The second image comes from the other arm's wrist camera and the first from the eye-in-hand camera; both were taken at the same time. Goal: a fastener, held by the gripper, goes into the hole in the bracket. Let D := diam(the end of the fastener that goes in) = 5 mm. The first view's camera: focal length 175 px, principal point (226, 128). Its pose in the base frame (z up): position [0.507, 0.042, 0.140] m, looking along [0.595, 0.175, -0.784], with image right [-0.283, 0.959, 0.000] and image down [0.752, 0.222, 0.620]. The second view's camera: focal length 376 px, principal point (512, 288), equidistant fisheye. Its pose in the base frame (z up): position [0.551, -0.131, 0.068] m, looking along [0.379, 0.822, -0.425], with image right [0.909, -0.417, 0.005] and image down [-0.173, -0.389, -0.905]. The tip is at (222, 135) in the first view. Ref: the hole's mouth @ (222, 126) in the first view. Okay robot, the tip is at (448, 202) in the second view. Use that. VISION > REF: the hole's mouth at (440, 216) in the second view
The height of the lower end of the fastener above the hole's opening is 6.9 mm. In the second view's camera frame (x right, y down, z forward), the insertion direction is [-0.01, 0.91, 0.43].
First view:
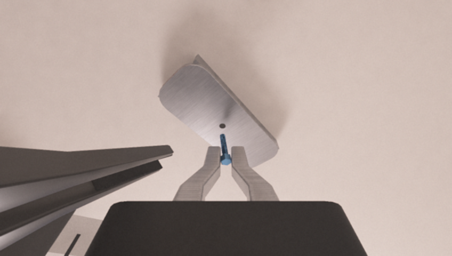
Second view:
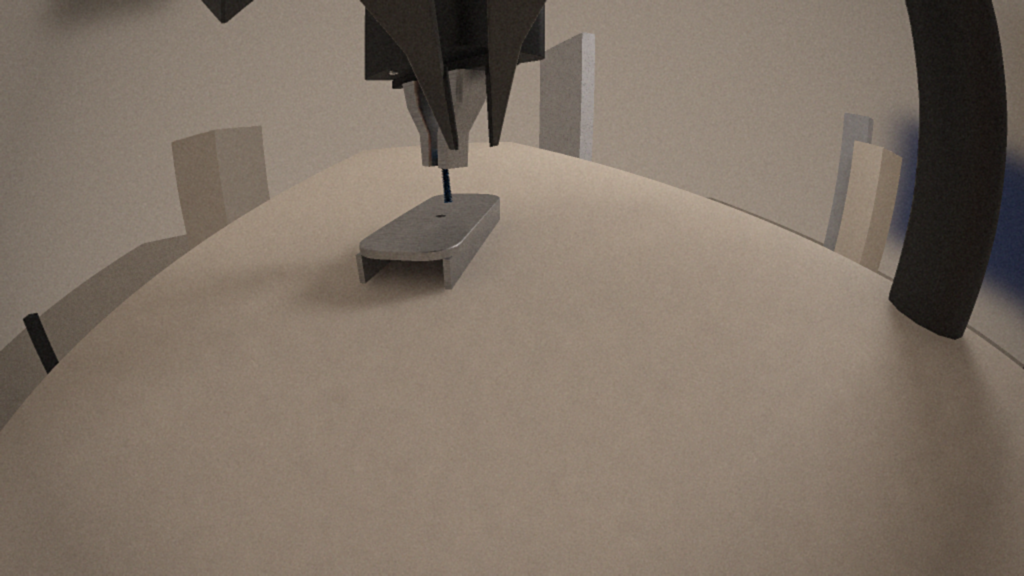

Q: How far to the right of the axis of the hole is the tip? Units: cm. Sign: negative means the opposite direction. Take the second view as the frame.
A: 0.5
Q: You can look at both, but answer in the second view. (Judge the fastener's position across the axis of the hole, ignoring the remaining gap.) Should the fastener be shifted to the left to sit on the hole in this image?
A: Yes
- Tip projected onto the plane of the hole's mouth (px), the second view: (448, 214)
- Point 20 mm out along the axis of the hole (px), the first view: (222, 141)
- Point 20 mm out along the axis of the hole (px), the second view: (439, 180)
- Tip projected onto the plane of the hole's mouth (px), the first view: (222, 130)
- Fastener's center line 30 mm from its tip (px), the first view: (226, 162)
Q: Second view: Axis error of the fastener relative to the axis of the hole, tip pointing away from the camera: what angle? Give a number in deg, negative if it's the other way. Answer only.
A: -6
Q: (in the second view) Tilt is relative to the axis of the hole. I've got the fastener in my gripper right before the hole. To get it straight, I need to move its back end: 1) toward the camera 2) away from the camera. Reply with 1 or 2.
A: 1
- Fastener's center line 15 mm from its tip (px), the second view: (445, 175)
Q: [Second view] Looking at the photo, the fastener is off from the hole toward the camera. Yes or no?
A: No
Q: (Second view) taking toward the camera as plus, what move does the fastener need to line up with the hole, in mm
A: +3 mm
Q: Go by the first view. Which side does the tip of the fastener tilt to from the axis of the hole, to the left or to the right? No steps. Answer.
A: Left
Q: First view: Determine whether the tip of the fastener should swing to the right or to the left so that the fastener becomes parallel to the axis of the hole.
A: Right
